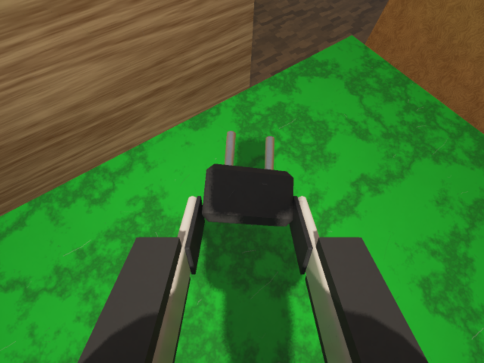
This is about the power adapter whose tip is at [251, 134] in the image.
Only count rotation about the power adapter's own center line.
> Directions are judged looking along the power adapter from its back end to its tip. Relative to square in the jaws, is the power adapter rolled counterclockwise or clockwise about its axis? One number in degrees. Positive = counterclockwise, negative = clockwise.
-9.4
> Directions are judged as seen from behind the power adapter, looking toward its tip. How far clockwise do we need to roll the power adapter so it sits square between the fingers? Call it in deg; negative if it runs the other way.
-9.4
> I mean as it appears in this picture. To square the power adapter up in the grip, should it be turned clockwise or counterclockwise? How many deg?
Counterclockwise, 9.4 degrees
